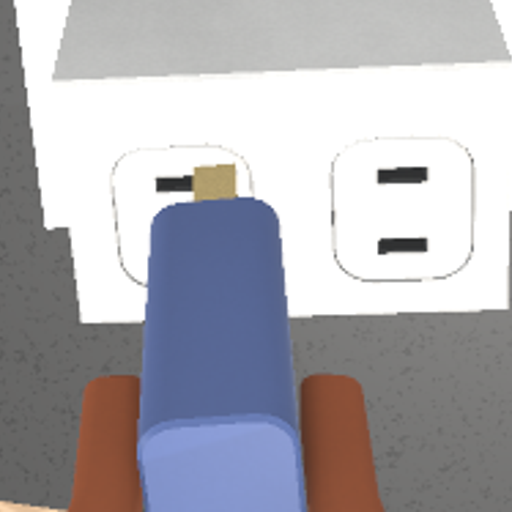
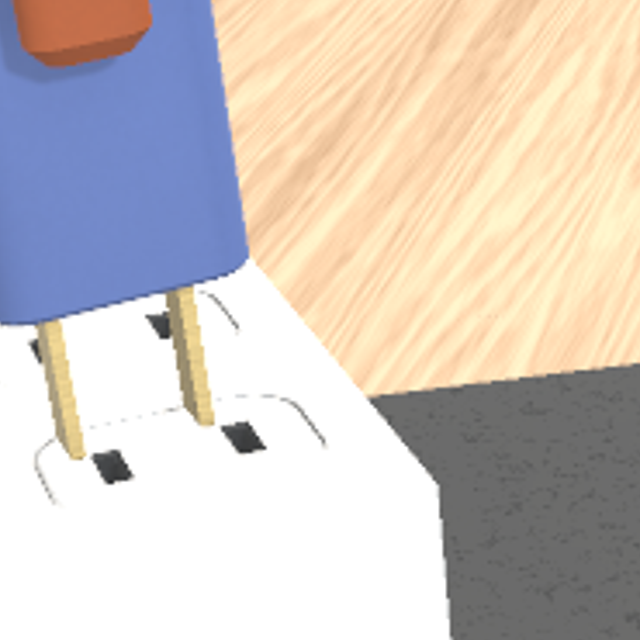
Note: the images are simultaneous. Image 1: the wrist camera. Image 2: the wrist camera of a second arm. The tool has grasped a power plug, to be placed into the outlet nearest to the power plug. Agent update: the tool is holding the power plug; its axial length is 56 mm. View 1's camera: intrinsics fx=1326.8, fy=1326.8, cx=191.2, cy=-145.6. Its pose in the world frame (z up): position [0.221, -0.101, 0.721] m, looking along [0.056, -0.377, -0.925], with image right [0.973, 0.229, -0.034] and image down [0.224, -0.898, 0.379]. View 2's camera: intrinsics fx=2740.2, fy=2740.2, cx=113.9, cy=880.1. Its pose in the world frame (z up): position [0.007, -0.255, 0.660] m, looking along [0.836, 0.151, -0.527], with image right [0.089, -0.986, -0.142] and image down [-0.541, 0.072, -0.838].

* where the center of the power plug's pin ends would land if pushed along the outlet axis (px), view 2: (136, 437)
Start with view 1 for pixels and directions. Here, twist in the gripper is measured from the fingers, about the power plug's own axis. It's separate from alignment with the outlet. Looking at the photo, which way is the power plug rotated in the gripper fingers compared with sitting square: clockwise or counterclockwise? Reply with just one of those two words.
counterclockwise
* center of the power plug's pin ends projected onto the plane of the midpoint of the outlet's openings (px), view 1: (218, 202)
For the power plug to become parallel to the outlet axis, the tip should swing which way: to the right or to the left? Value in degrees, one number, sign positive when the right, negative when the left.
+1.5
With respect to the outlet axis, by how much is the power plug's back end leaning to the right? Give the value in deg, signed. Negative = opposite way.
+1.5
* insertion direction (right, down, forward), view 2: [0.14, 0.84, 0.53]
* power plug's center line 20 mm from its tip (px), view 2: (99, 230)
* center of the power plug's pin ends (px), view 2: (136, 434)
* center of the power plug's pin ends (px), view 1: (218, 204)
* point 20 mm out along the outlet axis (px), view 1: (178, 312)
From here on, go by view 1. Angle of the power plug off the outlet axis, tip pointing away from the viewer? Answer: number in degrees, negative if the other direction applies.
+1.5
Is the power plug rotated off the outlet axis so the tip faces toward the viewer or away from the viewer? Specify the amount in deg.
1.5 degrees away
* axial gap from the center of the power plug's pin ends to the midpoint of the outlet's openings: 0.4 mm
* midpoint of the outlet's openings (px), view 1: (184, 219)
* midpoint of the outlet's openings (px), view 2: (177, 452)
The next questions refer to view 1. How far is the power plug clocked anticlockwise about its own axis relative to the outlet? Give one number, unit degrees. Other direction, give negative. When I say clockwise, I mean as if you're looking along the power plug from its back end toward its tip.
+1.9
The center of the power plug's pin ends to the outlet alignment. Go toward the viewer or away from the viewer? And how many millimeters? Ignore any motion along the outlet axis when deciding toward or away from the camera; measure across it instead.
3.3 mm away
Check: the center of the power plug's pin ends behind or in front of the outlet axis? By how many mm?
3.3 mm in front
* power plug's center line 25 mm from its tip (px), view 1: (221, 318)
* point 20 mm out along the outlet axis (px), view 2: (148, 246)
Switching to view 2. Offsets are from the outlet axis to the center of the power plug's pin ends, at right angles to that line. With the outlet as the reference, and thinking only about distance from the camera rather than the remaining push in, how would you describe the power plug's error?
Further from the camera than the target
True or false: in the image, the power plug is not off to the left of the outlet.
False
